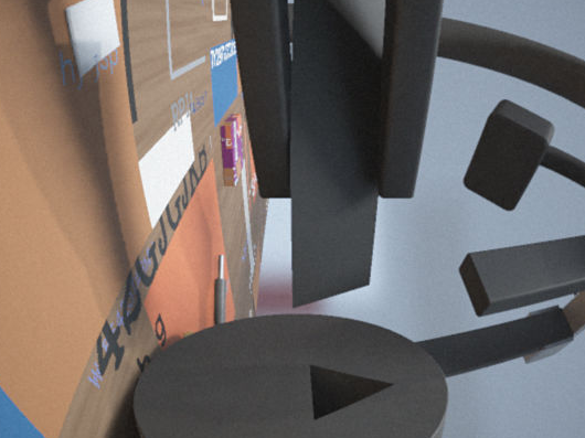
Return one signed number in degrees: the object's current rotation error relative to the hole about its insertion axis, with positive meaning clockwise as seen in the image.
6
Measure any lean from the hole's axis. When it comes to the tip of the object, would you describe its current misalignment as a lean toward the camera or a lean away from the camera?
Away
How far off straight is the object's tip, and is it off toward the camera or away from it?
15°, away from the camera
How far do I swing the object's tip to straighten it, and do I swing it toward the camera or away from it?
15°, toward the camera
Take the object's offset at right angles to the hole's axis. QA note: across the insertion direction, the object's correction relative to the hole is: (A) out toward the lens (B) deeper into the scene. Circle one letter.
A
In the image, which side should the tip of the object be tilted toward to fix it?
Right
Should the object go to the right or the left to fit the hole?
It should go to the right.
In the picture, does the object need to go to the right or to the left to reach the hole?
It needs to go to the right.
